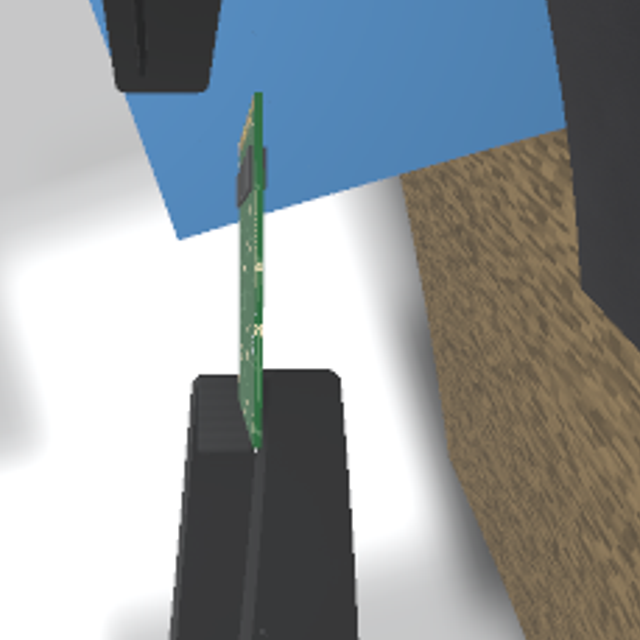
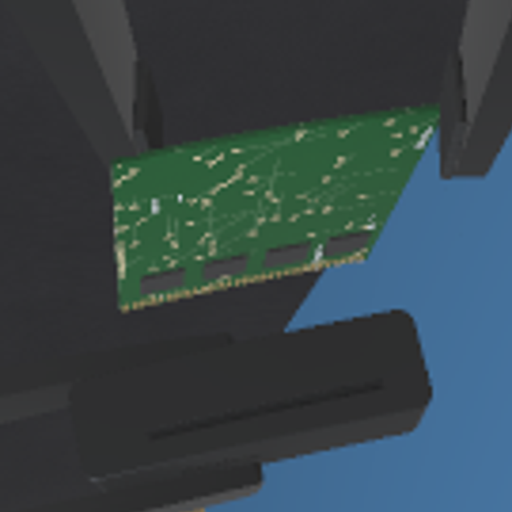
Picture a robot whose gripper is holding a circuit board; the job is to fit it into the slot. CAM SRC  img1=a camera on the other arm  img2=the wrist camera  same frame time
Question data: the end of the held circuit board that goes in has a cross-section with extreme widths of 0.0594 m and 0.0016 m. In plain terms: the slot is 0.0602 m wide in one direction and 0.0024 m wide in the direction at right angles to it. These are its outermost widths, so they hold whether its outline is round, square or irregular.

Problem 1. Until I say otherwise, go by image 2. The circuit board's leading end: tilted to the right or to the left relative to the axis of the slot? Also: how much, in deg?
Left, 9°

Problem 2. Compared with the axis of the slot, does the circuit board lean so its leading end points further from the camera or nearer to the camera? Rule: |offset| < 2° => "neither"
neither

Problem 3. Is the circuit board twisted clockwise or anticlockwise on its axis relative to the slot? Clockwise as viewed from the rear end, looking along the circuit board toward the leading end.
Anticlockwise

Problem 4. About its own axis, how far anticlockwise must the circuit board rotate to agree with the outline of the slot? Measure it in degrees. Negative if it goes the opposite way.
-3

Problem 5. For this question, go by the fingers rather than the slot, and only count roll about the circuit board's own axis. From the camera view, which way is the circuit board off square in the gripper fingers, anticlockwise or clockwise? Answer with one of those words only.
anticlockwise

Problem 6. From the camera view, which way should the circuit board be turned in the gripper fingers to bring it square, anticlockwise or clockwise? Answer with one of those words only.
clockwise

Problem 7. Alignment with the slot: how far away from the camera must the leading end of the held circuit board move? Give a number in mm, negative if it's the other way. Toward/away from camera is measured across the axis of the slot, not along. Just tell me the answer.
-25.5

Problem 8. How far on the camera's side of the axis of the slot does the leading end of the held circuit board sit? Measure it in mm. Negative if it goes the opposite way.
-25.5

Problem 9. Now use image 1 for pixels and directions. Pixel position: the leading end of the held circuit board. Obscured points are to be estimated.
(248, 121)

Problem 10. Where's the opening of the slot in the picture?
(139, 29)

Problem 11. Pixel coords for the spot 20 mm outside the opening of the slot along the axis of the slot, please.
(139, 105)

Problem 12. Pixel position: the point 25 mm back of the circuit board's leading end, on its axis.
(249, 228)

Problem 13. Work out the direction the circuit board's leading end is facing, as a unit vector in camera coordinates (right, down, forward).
[0.00, -1.00, -0.06]

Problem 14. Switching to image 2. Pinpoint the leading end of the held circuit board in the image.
(245, 280)

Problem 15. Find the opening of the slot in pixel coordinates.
(265, 408)

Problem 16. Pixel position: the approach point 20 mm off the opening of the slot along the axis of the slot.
(262, 388)

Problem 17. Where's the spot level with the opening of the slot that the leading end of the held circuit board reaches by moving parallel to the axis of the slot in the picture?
(250, 312)

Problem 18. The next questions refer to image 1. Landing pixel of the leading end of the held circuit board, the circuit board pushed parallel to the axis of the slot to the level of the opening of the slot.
(245, 32)

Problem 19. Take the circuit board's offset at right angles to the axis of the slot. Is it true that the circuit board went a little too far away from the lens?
Yes

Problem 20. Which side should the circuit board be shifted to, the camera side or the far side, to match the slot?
The camera side, 2.7 mm.
